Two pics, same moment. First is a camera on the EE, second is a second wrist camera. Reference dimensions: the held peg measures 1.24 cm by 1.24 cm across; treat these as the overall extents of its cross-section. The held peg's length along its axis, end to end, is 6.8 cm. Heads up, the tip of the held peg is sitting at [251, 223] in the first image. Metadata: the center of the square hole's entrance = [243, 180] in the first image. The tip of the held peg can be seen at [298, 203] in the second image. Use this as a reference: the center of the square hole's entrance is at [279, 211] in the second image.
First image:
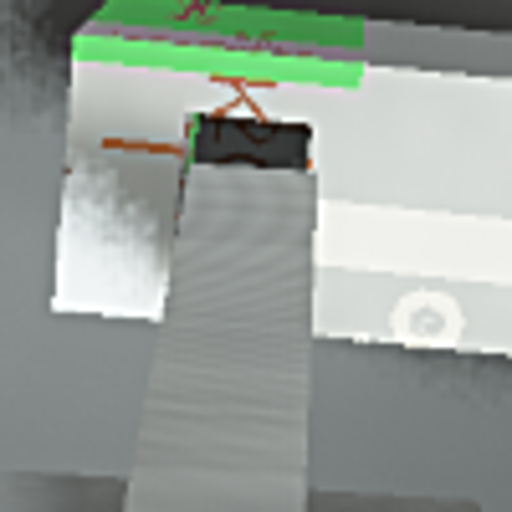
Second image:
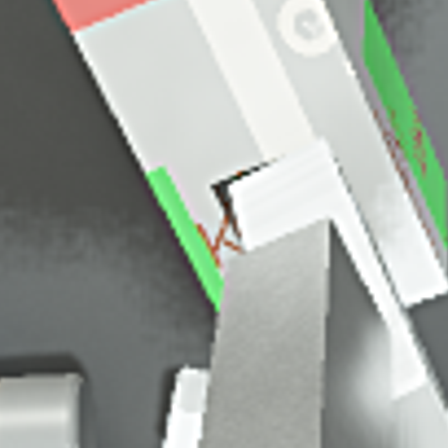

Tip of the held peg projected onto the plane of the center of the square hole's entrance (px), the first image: [253, 215]
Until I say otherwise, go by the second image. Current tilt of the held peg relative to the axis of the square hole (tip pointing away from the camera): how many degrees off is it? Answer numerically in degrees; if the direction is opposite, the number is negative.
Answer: 7
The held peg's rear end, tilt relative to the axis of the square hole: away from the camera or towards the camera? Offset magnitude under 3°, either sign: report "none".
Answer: Towards
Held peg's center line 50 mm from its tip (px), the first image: [221, 492]
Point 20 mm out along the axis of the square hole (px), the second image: [268, 286]
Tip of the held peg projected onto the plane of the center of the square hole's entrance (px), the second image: [300, 191]
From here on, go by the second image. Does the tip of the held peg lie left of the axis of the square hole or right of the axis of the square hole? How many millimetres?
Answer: Right, 2.2 mm
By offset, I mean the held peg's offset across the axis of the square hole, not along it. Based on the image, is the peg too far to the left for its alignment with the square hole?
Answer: No
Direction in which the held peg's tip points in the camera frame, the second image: [-0.15, -0.45, 0.88]
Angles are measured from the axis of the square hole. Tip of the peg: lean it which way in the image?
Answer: Right
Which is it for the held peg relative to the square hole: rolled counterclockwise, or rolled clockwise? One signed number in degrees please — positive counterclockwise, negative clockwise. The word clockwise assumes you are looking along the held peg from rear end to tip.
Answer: 2
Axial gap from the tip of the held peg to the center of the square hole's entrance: 3.5 mm
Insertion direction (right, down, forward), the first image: [0.00, -0.24, 0.97]
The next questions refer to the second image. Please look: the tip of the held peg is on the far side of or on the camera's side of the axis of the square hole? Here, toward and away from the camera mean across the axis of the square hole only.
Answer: Camera's side
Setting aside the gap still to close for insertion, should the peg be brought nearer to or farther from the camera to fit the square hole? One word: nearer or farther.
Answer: farther
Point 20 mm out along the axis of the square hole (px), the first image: [230, 226]
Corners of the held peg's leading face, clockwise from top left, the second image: [236, 185], [320, 143], [360, 221], [278, 263]
